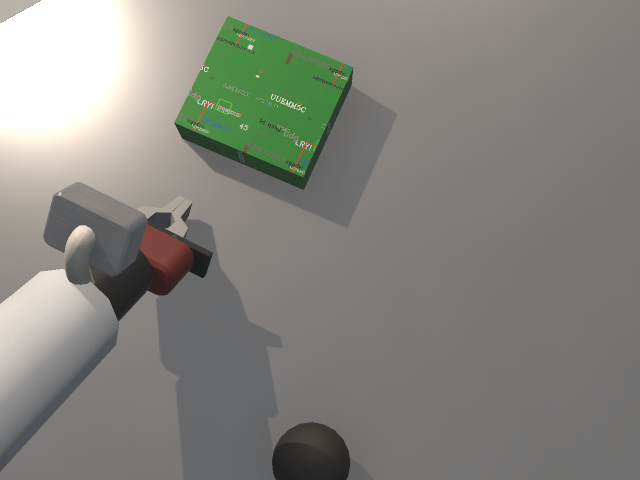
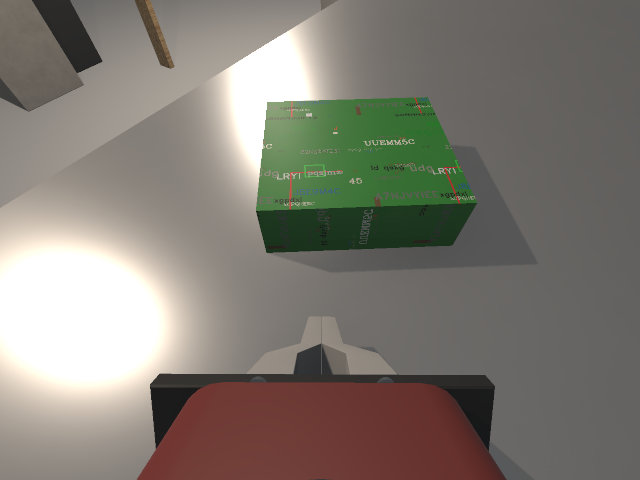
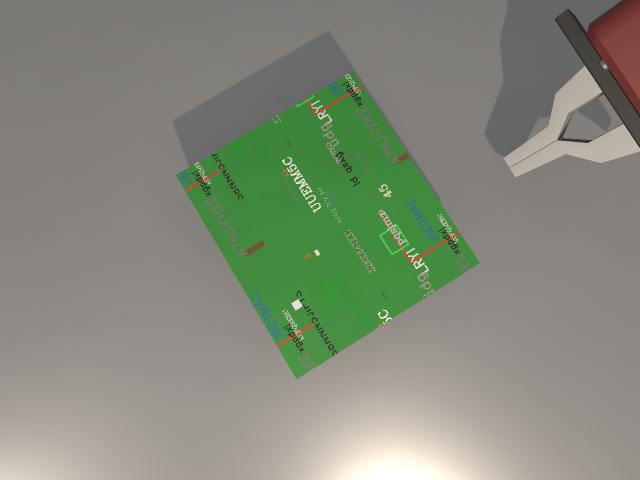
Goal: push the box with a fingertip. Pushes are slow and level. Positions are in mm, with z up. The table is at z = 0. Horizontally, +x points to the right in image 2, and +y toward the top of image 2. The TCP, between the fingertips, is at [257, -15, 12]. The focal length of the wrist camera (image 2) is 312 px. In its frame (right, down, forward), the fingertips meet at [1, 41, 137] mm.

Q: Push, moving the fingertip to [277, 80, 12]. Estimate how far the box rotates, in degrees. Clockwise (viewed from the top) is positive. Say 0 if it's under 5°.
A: 0
